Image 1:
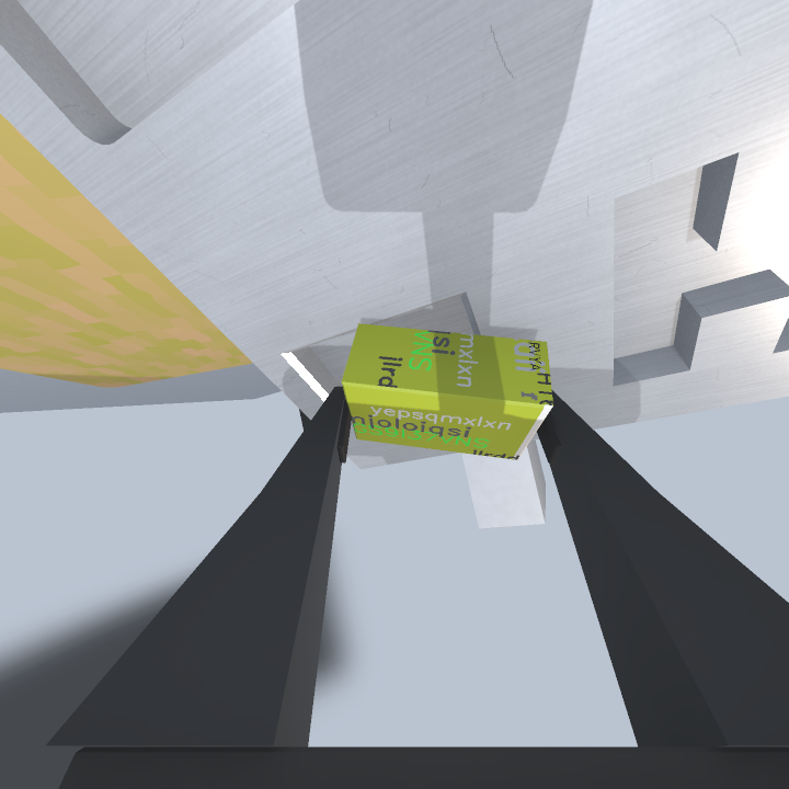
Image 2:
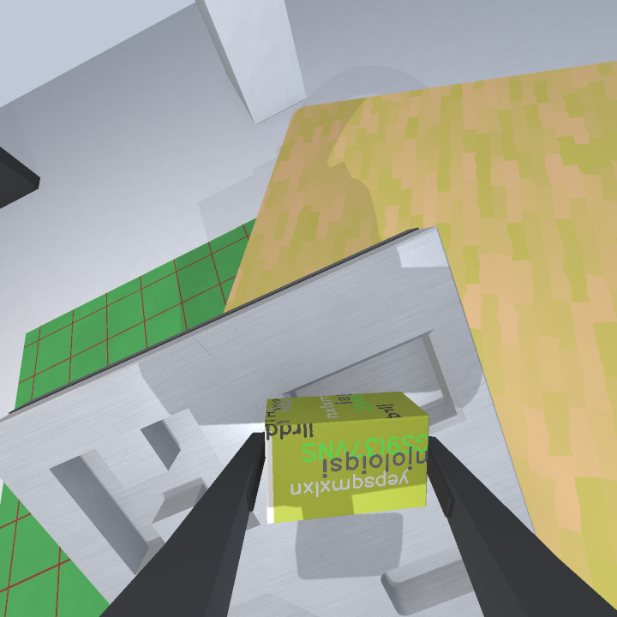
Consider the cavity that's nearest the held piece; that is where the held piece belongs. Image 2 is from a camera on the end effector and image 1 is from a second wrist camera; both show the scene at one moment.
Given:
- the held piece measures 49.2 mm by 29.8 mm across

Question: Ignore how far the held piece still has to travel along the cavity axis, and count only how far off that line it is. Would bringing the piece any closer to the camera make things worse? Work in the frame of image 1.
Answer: Yes
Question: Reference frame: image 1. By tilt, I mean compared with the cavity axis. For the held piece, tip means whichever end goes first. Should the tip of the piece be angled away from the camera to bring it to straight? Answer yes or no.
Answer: yes
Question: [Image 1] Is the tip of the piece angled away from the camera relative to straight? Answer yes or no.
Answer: no
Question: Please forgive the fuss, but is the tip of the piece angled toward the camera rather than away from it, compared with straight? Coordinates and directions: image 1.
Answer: Yes
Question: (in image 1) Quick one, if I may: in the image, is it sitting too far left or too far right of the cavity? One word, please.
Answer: right
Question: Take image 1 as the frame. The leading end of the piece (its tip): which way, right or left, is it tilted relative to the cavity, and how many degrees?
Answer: Right, 5°
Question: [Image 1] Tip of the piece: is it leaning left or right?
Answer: Right.
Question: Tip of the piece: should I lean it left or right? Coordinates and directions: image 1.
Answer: Left.
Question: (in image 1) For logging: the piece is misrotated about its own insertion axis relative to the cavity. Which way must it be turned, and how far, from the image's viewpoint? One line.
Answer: counterclockwise 24 degrees
